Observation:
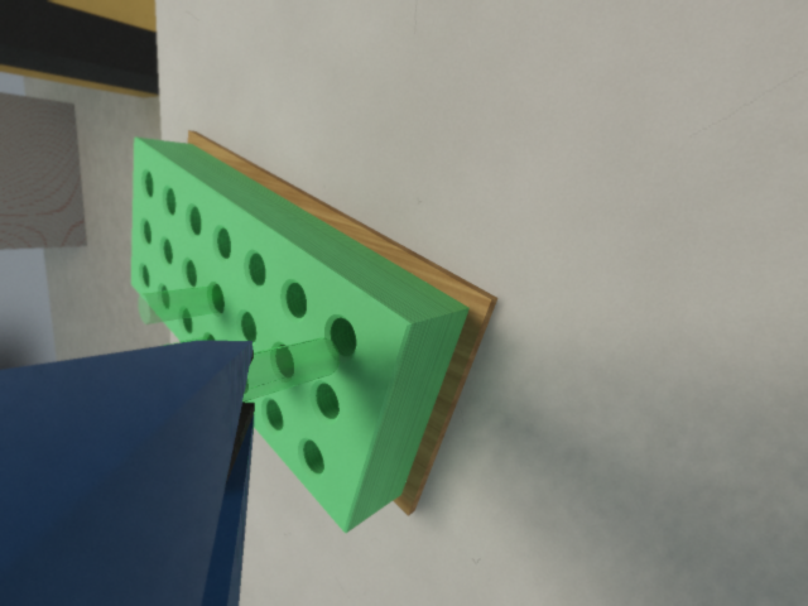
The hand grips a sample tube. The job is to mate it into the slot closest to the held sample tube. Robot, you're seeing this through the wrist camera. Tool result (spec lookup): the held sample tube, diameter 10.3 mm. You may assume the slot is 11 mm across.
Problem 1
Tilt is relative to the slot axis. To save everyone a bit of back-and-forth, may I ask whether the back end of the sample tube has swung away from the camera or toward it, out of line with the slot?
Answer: Toward
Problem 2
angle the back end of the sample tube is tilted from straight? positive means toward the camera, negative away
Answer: +2°
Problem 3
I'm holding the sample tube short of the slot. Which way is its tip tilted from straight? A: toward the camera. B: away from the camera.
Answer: B
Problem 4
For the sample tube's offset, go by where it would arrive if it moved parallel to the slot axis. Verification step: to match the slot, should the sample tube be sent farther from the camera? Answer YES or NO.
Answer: NO
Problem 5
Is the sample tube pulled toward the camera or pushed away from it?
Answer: pushed
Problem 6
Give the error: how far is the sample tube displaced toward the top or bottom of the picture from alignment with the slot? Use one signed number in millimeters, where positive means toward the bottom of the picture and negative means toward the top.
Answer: +4 mm
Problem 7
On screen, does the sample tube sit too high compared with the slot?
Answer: No
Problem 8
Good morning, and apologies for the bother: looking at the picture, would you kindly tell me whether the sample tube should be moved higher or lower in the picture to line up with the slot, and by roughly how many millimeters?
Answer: Higher, by 4 mm
